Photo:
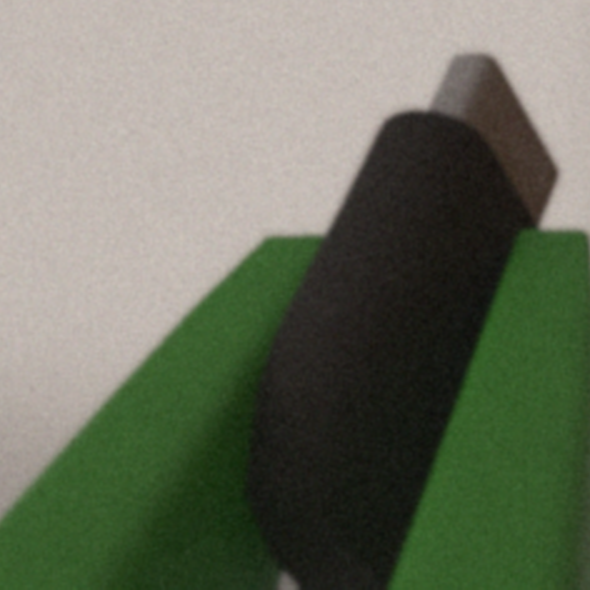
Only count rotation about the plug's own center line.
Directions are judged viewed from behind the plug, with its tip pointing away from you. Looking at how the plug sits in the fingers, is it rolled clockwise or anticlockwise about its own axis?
Anticlockwise
